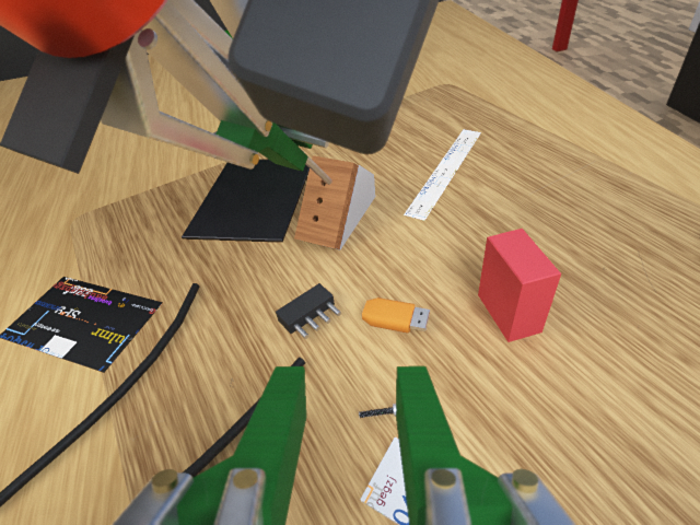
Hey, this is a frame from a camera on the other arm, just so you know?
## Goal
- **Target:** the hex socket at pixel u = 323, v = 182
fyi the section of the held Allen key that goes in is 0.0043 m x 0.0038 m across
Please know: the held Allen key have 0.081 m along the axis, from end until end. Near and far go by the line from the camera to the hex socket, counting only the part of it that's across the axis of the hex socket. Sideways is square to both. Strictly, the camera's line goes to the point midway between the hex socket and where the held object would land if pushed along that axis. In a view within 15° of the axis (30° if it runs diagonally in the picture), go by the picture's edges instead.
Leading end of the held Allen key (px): (329, 181)
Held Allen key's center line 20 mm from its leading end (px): (318, 171)
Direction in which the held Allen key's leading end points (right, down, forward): [0.26, 0.15, 0.95]
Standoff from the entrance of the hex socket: 16 mm
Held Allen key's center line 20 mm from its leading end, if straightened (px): (315, 175)
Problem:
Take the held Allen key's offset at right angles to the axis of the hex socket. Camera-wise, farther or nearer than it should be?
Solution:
Nearer
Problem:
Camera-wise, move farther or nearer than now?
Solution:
Farther
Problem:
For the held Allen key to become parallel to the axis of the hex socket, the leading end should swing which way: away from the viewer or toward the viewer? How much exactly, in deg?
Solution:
1° toward
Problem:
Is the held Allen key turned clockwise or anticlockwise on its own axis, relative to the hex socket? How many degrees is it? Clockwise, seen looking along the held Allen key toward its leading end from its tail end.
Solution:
Unclear from this view: probably between 30° clockwise and 15° anticlockwise. I'd look again from closer, or from another side.
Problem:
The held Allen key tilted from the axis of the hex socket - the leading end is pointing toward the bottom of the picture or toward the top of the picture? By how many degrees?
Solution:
8° down
